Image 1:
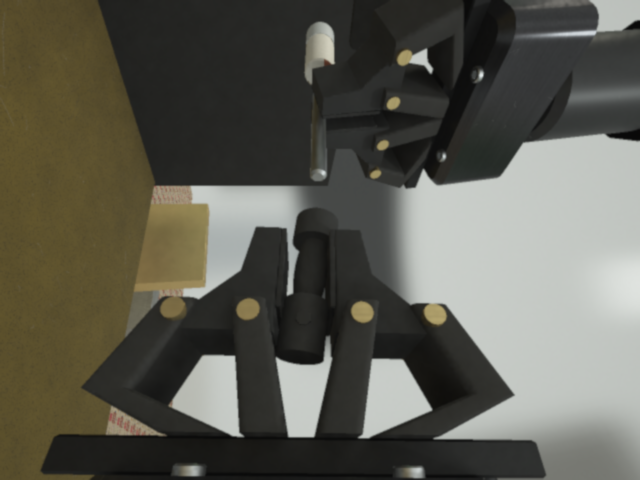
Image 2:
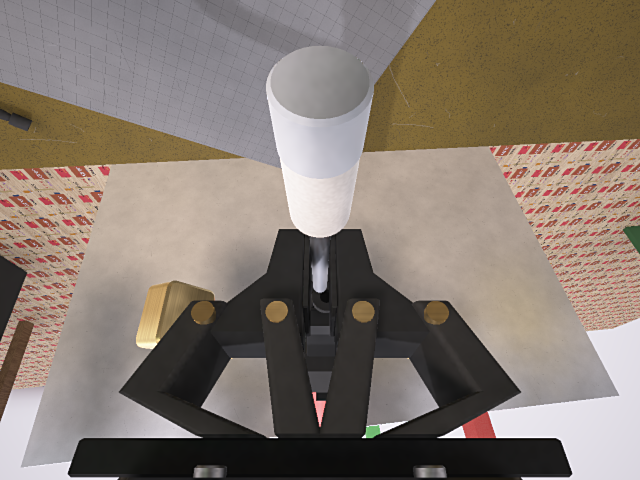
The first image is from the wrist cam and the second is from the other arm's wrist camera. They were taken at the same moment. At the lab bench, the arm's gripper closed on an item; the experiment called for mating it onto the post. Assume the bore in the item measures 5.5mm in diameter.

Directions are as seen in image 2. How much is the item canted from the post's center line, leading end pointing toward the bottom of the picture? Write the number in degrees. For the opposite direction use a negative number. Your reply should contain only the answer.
+5

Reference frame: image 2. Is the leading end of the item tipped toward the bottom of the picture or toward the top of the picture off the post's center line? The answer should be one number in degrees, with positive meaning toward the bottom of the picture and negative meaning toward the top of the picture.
+5

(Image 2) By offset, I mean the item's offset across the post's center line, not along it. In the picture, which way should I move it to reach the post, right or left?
left

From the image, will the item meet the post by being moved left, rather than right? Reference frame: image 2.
Yes
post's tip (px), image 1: (318, 177)
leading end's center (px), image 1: (317, 220)
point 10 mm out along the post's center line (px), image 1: (317, 201)
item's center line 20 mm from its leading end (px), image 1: (309, 282)
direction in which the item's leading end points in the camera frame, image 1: [0.10, -0.81, 0.58]
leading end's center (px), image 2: (326, 296)
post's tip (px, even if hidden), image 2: (320, 286)
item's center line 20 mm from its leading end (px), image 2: (325, 302)
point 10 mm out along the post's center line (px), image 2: (320, 292)
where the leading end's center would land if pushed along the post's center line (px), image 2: (327, 286)
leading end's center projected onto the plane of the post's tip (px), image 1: (318, 183)

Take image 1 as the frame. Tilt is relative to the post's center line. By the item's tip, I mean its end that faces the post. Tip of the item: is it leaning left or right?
Right.

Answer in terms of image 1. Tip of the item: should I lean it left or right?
Left.
